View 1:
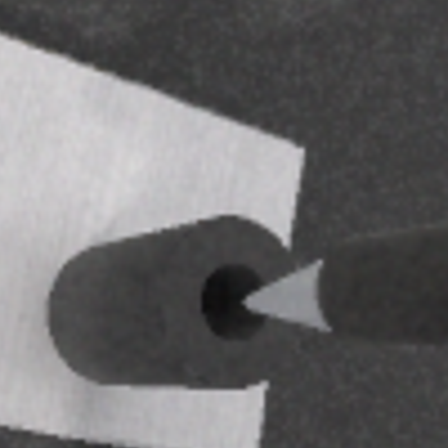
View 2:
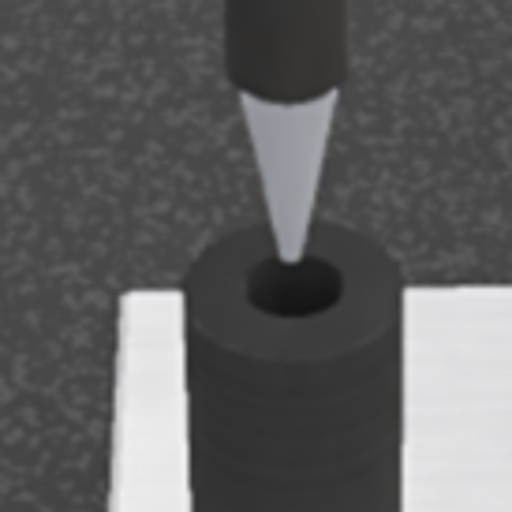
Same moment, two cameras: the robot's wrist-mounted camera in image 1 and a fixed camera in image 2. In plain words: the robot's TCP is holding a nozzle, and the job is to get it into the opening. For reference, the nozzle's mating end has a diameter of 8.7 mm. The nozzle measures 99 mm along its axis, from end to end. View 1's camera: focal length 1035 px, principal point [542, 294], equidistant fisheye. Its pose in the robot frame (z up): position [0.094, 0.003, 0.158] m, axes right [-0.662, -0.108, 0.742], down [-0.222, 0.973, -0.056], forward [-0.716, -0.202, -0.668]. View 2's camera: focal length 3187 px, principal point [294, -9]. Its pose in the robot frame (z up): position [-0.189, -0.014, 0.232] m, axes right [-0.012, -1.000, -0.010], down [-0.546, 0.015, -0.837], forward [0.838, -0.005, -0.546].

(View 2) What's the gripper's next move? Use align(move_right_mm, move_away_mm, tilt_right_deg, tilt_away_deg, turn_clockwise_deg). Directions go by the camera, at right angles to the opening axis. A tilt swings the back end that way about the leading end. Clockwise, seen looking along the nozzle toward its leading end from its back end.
align(0.2, 0.1, 0, 0, 0)
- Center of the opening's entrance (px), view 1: [235, 302]
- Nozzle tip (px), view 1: [251, 302]
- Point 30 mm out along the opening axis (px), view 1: [401, 285]
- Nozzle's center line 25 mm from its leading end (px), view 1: [392, 288]
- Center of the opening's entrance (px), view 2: [293, 285]
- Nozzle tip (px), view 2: [290, 255]
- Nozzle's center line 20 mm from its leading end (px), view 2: [288, 69]
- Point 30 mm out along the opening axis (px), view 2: [289, 5]
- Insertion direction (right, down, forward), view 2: [0.01, 0.84, 0.55]
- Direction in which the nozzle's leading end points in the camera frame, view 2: [0.01, 0.84, 0.55]
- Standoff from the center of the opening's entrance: 0.4 cm
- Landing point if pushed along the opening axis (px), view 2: [291, 286]
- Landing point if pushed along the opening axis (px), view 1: [235, 303]

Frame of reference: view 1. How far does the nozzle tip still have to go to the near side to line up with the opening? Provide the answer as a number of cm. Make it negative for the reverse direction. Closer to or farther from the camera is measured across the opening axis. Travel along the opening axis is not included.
0.0
